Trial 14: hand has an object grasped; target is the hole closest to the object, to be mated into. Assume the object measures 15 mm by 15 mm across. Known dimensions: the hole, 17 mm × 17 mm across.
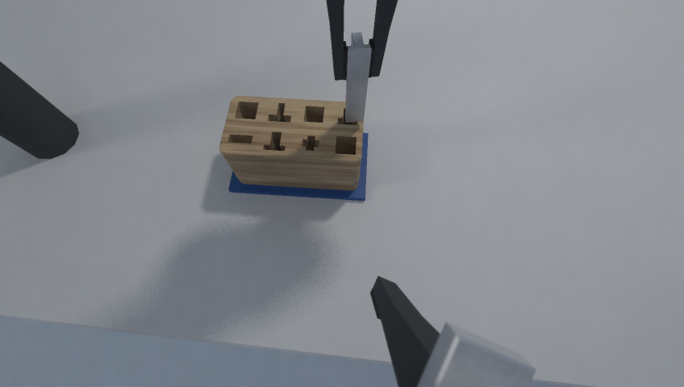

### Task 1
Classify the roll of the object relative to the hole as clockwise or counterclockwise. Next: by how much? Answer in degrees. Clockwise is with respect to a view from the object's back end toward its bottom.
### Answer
Counterclockwise, 11 degrees

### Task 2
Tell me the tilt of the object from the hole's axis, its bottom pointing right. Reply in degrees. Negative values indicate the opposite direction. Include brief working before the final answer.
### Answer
Bottom at [353, 114]
50 mm back along its center line: [356, 72]
If it were straight, that would be at [356, 71]
The difference has a component of 0.1 px right
At about 1.41 px/mm, that's 0.1 / 1.41 = 0.1 mm
Its back end leans asin(0.1 / 50) = 0° that way
So: 0

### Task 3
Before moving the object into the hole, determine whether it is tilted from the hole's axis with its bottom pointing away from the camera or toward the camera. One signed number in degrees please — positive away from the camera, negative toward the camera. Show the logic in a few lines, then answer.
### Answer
If it were straight, the object would be seen about 37° from end-on
It's seen about 35° from end-on
Its back end leans 37 - 35 = 2° toward the camera, so its bottom points away from the camera
So: 2

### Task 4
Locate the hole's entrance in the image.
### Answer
[348, 116]

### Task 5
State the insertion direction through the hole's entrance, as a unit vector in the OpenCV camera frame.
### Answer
[0.00, 0.40, 0.92]

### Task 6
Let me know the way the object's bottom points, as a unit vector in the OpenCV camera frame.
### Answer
[0.00, 0.37, 0.93]

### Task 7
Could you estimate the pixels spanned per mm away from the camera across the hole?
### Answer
0.9

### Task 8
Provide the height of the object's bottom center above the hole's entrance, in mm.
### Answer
6.3 mm

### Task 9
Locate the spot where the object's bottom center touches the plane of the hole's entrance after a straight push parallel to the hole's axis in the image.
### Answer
[353, 119]
